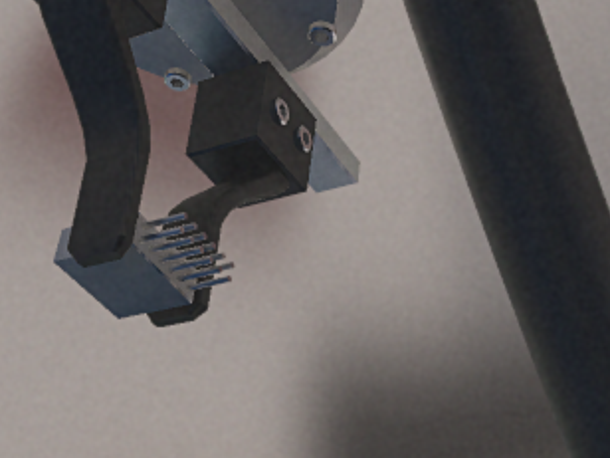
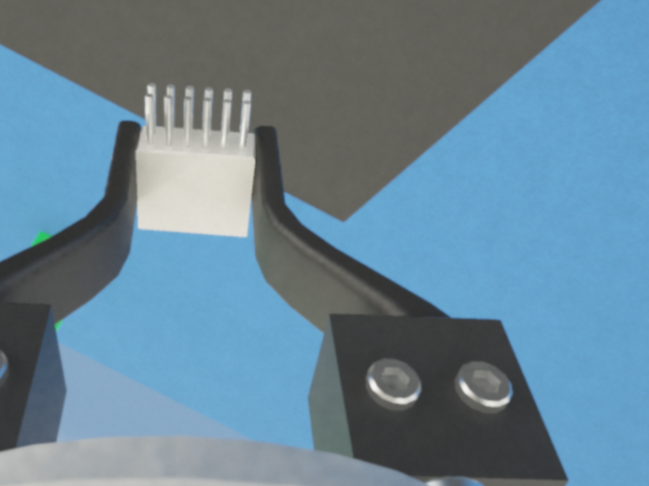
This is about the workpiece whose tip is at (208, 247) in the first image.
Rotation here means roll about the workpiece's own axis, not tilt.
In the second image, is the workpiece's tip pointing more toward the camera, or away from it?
toward

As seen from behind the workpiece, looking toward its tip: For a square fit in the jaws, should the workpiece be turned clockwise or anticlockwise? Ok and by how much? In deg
clockwise, 3.4°

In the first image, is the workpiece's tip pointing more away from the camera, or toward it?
toward
